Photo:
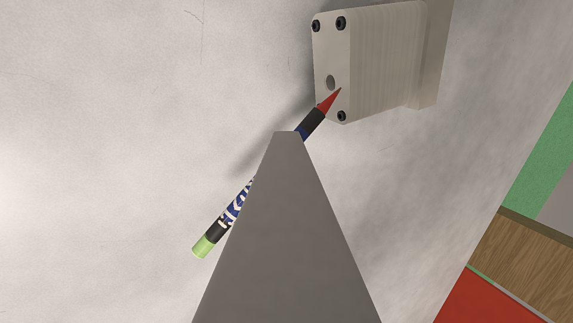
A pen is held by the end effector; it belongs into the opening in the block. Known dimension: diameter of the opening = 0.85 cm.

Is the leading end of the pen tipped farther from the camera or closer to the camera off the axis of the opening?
closer
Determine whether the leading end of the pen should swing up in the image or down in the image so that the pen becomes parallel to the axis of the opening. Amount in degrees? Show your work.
Leading end at (340, 87)
50 mm back along its center line: (274, 164)
If it were straight, that would be at (246, 112)
The difference has a component of 59.9 px down in the image
At about 2.21 px/mm, that's 59.9 / 2.21 = 27.1 mm
Its tail end leans asin(27.1 / 50) = 33° that way, so its leading end points up in the image
Answer: 33 degrees down
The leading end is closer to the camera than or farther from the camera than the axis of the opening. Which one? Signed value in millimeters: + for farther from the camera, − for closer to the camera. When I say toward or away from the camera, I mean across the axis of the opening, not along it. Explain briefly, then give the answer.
Leading end at (340, 87), opening at (329, 83)
Gap along the axis ≈ 3.0 mm
Pushed straight in, it lands at (345, 86)
Its miss has a component of 15.4 px closer to the camera
Scale that way ≈ 1.2 px/mm
Offset = 15.4 / 1.2 = 12.8 mm
Answer: -12.8
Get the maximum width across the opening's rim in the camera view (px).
16
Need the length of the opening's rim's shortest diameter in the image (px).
9
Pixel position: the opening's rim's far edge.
(325, 84)
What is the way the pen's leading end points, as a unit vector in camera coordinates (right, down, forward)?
[0.65, -0.76, 0.05]
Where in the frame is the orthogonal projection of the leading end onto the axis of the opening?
(324, 84)
